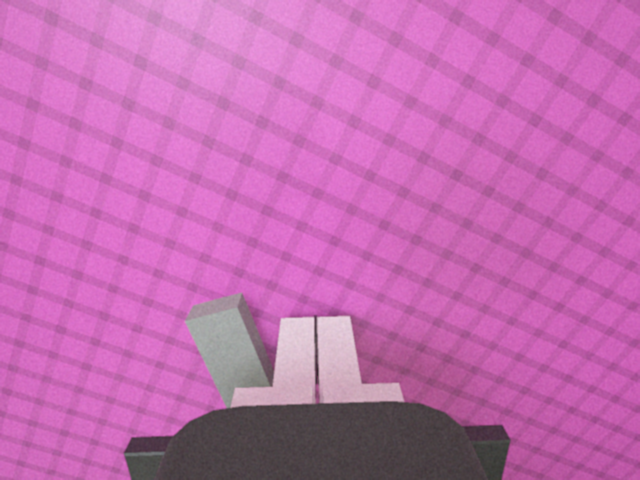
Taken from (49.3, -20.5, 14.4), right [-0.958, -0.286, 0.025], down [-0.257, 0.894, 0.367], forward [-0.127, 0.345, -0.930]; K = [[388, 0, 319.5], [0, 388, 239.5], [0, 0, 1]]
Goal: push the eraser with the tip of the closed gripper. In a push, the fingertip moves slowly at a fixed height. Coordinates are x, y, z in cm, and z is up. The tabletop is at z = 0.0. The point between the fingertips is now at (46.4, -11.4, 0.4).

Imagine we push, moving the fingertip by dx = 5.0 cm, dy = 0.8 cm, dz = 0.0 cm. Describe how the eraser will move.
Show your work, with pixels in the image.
The push goes from (315, 328) to (194, 317).
In the image, it goes mostly left.
The center of mass is at (237, 359).
The push's line passes above the center of mass.
Pushing left, above the center of mass, turns it counterclockwise.
Answer: It slides, and turns counterclockwise by about 50° (seen from above).
